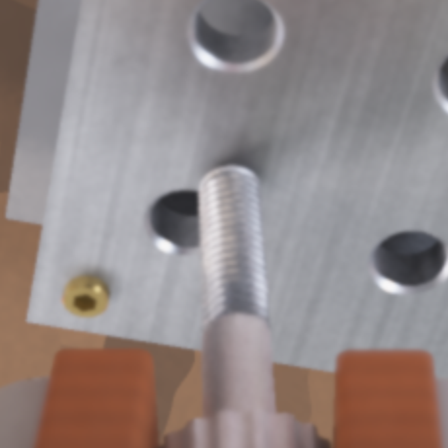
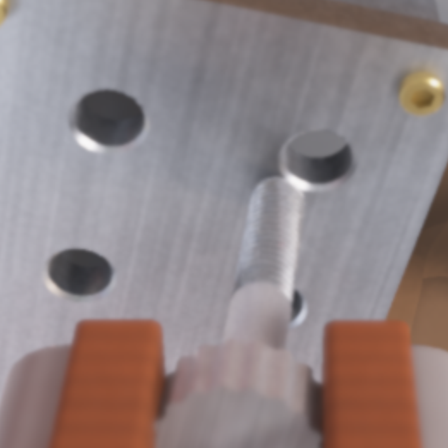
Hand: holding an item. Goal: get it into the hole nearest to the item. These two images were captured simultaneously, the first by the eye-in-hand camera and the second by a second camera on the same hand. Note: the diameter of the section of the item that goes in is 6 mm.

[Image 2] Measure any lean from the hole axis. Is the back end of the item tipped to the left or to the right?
left

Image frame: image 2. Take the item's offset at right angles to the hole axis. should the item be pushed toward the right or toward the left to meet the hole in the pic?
toward the right

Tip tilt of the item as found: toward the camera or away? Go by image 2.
As found, the tip is tilted 5° away from the camera.

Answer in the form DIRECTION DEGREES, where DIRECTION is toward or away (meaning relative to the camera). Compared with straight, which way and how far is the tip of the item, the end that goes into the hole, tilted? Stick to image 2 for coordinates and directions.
away 5

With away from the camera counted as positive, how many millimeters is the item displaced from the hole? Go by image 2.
5 mm
